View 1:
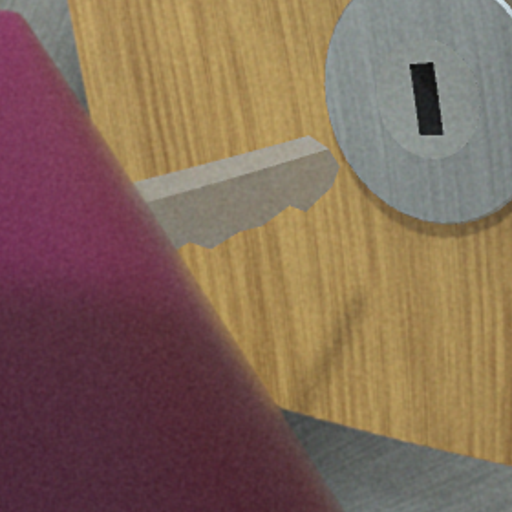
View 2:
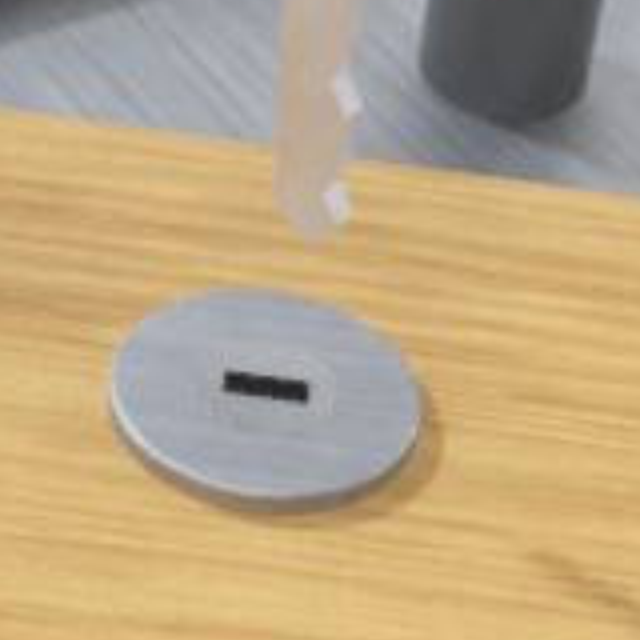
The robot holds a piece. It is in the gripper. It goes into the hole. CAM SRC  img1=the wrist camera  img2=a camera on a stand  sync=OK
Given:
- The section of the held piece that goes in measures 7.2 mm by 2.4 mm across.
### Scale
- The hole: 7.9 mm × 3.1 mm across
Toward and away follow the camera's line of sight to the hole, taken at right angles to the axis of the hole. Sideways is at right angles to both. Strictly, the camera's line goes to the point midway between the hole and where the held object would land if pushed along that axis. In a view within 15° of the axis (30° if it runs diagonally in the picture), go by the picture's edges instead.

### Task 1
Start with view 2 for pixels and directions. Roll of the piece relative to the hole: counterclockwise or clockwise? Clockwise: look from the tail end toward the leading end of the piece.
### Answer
clockwise

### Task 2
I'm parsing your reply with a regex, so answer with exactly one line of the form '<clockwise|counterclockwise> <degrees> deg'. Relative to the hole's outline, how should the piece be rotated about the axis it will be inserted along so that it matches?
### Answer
counterclockwise 29.8 deg

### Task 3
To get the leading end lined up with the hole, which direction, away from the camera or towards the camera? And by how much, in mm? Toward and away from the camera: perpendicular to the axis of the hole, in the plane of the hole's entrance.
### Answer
away, 1 mm

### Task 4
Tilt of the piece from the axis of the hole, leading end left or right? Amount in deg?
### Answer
right, 4.7 deg

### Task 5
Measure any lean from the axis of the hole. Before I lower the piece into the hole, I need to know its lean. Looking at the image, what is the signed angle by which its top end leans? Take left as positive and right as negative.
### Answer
4.7°
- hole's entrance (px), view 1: (426, 99)
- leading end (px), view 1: (326, 169)
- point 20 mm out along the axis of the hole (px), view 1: (319, 149)
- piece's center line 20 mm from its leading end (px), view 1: (166, 221)
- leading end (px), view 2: (314, 234)
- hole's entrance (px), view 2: (266, 387)
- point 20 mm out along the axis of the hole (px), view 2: (291, 215)
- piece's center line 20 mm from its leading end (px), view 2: (322, 50)
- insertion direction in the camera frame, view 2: [-0.11, 0.79, 0.60]
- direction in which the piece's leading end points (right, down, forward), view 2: [-0.03, 0.80, 0.60]
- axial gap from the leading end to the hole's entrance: 19 mm
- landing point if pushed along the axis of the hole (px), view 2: (291, 394)
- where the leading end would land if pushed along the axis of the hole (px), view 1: (425, 120)
